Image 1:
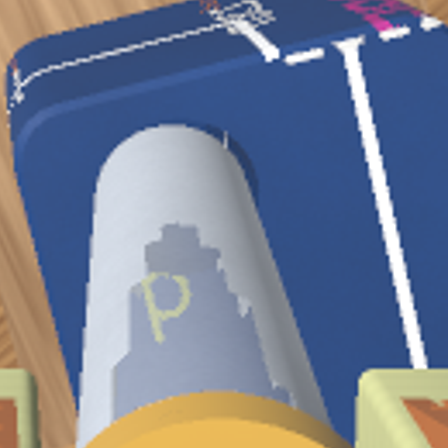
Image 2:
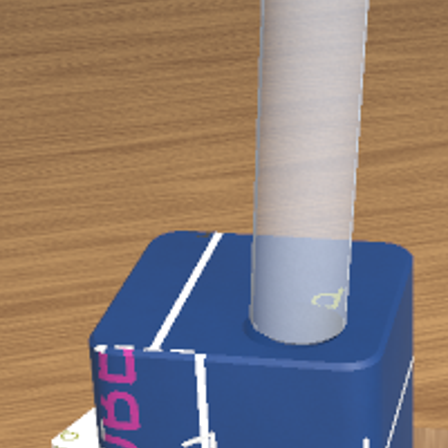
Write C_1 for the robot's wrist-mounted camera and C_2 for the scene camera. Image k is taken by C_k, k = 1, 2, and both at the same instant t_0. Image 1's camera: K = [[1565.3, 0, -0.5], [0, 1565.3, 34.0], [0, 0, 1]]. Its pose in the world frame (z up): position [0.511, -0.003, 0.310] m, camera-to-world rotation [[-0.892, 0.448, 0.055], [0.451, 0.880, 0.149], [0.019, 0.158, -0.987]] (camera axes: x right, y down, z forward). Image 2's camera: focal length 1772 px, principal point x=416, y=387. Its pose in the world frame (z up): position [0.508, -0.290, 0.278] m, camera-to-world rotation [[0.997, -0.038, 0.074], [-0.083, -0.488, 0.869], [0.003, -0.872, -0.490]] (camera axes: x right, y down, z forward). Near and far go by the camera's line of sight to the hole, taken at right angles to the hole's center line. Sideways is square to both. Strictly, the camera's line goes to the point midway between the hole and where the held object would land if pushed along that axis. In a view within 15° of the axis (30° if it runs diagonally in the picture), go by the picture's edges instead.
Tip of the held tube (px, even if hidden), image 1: x=171, y=198
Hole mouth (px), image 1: x=179, y=198
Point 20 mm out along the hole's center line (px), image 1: x=199, y=238
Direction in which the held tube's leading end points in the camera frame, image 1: [0.08, -0.13, 0.99]
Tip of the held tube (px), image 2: x=297, y=322
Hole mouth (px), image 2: x=293, y=325
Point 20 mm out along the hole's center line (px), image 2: x=290, y=243
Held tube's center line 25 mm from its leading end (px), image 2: x=303, y=222
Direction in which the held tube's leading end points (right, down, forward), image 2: [-0.08, 0.84, 0.54]
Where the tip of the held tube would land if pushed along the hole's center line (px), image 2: x=298, y=326
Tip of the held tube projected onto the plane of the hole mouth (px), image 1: x=170, y=196
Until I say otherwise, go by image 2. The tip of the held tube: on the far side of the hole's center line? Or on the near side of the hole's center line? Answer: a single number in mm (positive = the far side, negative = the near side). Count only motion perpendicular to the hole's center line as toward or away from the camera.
-0.7
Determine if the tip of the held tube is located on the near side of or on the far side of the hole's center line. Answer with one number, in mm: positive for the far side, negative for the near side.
-0.7
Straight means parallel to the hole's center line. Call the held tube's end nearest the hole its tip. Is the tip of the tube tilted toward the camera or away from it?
away
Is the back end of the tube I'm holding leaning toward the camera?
Yes.
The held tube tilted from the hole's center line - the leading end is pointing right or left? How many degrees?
4 deg left
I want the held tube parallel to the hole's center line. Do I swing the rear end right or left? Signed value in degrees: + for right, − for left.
-4
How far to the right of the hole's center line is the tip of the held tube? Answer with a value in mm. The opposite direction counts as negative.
1.0
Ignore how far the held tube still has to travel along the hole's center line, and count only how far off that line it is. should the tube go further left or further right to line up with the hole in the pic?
further left
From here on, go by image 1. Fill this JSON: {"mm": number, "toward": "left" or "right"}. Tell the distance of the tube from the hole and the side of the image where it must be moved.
{"mm": 1.0, "toward": "right"}
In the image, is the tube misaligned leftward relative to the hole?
Yes
